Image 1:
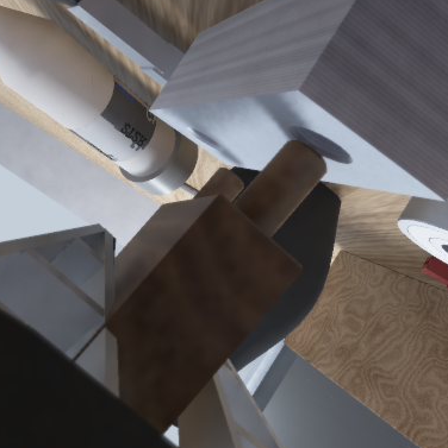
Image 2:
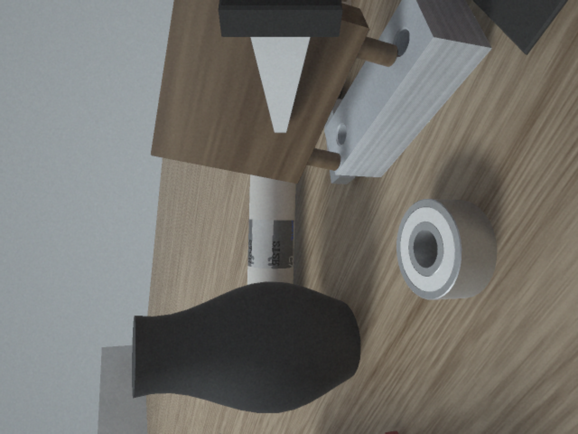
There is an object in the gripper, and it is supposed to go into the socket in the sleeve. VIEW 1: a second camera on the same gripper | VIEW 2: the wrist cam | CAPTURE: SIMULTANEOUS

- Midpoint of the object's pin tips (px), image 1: (262, 167)
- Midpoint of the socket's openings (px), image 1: (249, 141)
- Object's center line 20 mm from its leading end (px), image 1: (191, 249)
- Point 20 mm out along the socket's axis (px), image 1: (187, 238)
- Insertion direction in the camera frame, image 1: [0.54, -0.84, 0.05]
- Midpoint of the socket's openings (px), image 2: (367, 93)
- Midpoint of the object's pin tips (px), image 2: (362, 114)
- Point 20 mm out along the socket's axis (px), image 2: (316, 87)
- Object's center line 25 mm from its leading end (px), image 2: (297, 98)
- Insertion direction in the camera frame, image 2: [0.94, 0.03, 0.34]
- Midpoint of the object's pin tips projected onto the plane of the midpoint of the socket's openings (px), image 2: (366, 114)
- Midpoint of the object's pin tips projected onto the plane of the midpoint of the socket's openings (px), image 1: (267, 160)

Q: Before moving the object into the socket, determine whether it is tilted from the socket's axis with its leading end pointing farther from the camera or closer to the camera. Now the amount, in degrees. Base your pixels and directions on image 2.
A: 6 degrees closer

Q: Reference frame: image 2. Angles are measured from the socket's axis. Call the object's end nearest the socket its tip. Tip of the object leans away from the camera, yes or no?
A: No

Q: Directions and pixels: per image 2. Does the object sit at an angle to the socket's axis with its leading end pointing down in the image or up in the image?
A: Down

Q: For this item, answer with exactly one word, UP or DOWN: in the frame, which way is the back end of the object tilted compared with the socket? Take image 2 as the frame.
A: UP

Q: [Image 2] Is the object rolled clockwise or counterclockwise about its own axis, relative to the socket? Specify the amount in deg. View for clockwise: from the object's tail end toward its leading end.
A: 12 degrees counterclockwise

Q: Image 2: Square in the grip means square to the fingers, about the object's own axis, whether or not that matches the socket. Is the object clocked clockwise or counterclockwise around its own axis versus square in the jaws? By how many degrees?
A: 12 degrees counterclockwise

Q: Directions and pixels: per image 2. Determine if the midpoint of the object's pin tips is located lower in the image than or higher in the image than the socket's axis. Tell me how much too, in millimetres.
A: 7 mm lower

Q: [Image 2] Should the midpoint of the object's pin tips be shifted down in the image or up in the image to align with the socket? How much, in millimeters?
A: 7 mm up
